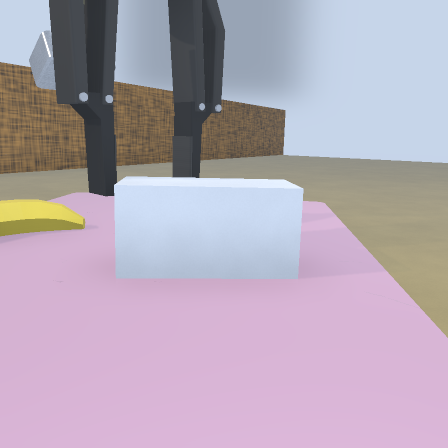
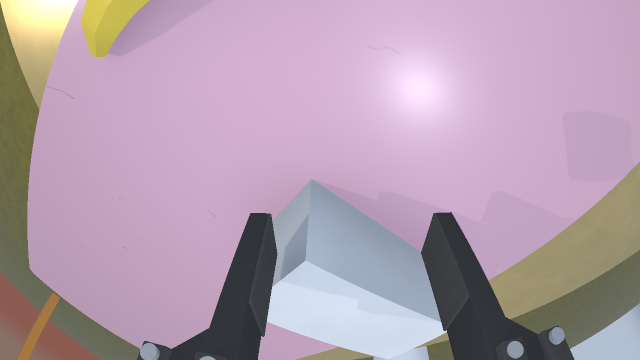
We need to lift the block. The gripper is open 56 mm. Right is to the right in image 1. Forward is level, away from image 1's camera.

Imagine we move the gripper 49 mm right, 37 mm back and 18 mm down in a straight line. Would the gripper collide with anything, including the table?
Yes.
